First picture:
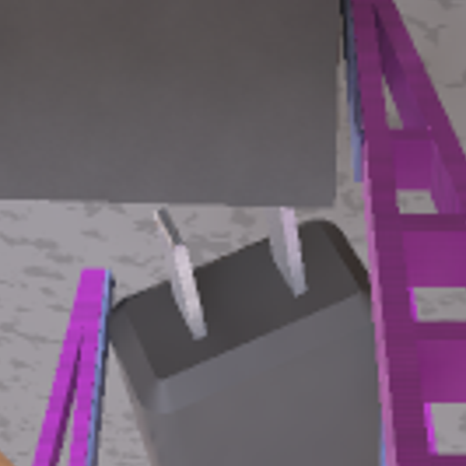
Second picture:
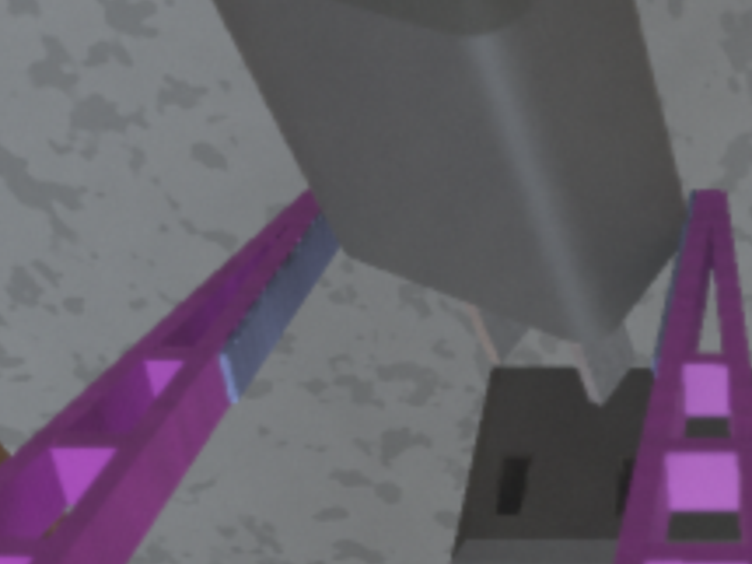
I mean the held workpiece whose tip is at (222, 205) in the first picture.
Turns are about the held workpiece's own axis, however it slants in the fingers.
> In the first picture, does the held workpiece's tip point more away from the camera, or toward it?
toward

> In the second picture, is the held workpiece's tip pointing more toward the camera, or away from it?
away

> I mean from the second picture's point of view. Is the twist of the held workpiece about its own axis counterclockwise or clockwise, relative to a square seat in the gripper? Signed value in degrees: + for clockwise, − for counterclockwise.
27
